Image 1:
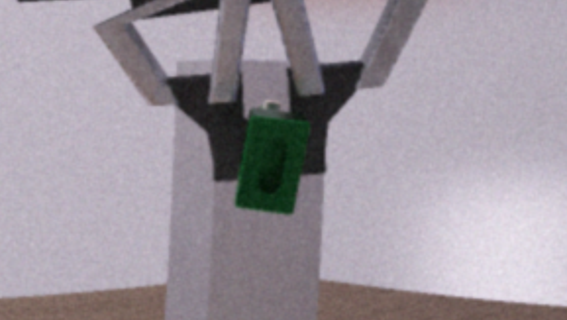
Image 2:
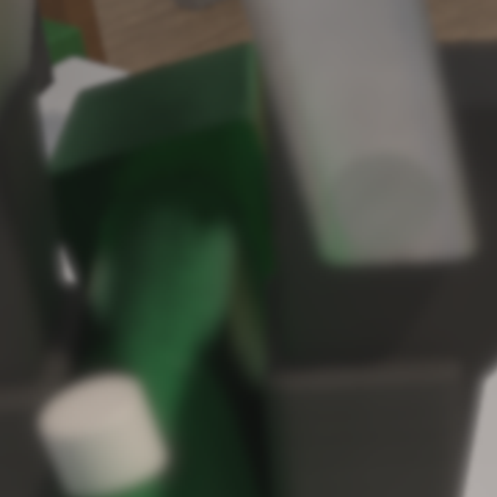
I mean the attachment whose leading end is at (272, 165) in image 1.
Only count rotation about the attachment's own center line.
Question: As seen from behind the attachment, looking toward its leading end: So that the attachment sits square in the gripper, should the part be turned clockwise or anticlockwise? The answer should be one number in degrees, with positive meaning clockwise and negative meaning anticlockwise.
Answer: +12

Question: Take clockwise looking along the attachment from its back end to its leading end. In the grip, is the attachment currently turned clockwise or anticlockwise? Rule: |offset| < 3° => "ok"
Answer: anticlockwise
